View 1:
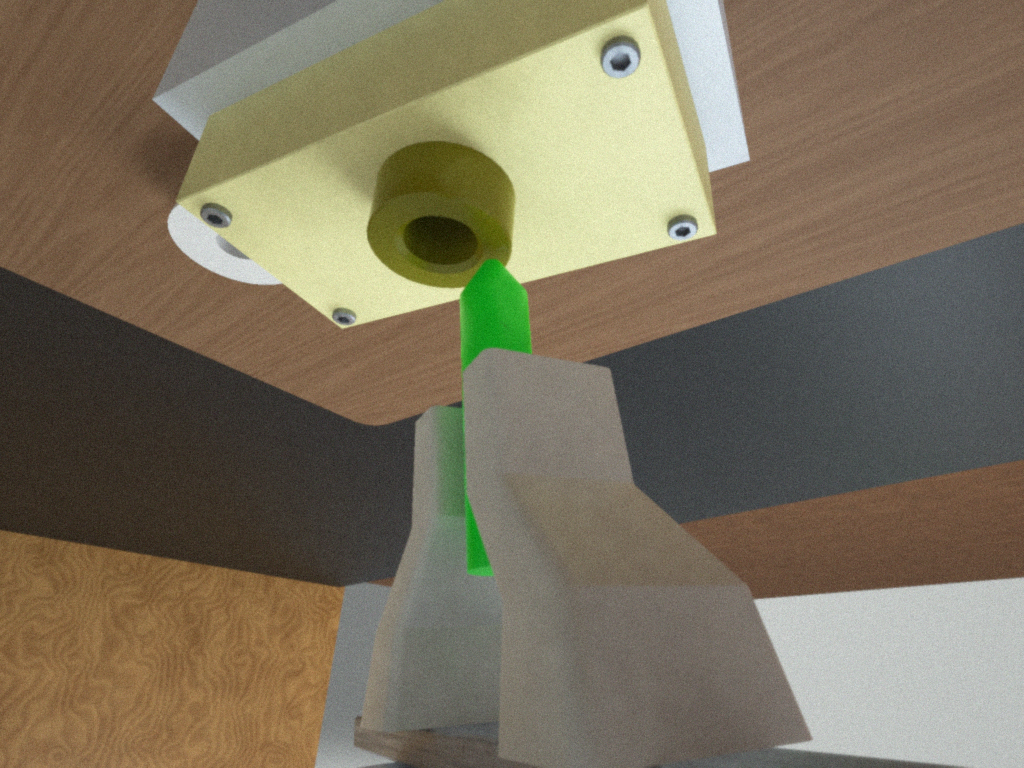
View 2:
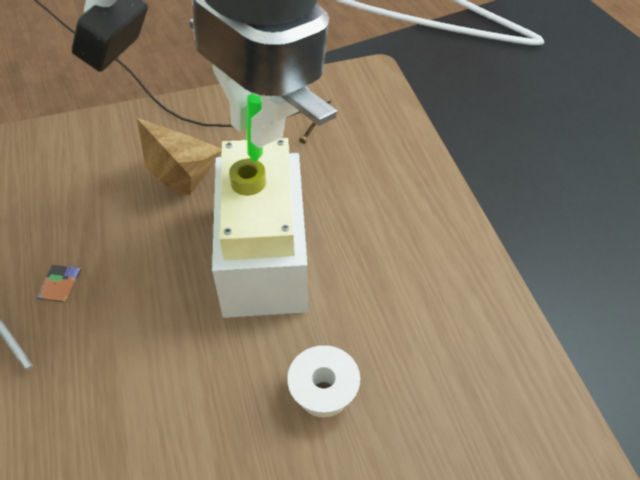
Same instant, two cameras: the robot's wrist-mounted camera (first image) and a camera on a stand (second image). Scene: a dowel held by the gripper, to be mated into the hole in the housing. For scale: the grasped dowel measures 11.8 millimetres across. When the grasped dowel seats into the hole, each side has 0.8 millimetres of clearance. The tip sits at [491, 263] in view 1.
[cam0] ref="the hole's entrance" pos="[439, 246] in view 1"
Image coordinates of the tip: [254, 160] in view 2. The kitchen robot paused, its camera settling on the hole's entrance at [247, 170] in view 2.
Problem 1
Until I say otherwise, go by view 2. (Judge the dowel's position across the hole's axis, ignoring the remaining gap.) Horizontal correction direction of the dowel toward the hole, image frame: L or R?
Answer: L
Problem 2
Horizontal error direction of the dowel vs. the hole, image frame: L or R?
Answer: R
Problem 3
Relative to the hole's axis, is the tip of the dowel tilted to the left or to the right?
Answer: left
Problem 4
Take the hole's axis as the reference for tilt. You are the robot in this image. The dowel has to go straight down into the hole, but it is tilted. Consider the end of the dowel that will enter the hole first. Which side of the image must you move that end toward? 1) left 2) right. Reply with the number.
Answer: 2
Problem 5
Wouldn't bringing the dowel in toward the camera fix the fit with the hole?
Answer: Yes
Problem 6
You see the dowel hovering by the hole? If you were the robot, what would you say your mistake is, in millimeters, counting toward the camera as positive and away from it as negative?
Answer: -7.3 mm
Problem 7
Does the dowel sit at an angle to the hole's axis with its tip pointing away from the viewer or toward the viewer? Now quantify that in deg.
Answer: toward, 4 degrees
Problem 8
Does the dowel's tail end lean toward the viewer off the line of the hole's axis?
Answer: no
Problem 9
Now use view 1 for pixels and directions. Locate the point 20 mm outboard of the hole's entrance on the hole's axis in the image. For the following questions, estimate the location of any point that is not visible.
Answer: [426, 342]
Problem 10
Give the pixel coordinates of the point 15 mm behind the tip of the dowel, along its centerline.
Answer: [495, 337]
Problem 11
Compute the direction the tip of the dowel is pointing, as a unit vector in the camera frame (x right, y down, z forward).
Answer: [-0.06, -0.91, 0.41]
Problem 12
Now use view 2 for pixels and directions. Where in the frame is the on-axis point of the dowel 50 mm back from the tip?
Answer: [256, 102]
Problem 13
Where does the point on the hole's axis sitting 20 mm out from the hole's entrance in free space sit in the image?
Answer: [244, 150]
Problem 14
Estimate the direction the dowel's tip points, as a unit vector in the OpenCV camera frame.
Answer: [-0.09, 0.68, 0.73]
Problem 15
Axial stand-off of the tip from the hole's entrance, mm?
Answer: 2.0 mm
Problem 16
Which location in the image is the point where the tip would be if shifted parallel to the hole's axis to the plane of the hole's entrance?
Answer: [255, 162]
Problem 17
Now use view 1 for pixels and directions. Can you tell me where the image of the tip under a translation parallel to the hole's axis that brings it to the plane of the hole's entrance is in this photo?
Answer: [492, 254]
